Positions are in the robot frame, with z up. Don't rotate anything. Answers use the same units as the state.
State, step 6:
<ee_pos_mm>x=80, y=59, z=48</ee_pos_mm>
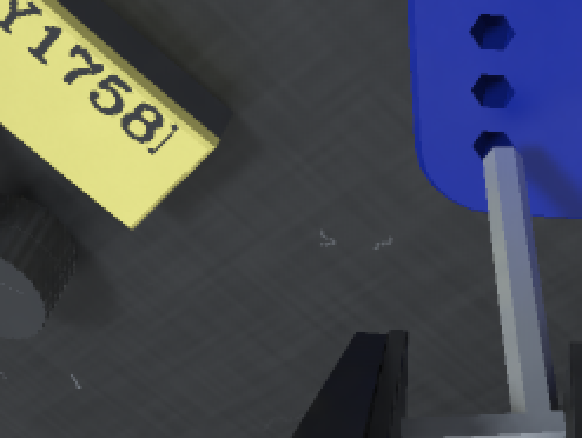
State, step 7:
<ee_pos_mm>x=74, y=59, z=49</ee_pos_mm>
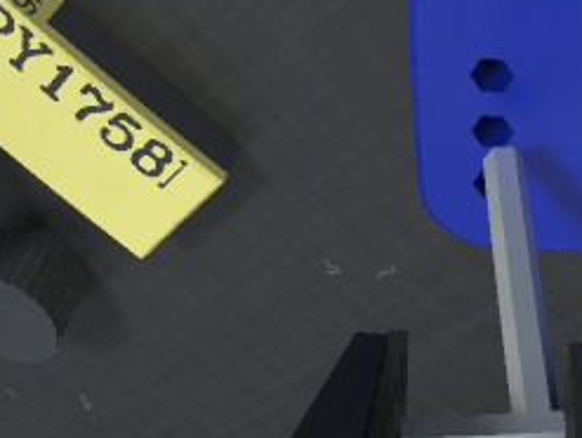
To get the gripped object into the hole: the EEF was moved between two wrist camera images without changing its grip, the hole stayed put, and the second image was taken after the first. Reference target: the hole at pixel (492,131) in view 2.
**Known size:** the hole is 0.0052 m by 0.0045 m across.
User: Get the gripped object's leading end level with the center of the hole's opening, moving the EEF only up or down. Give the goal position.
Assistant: x=74, y=59, z=42

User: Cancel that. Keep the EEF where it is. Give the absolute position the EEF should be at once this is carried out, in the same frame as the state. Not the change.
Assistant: x=74, y=59, z=49

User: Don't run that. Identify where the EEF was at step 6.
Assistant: x=80, y=59, z=48
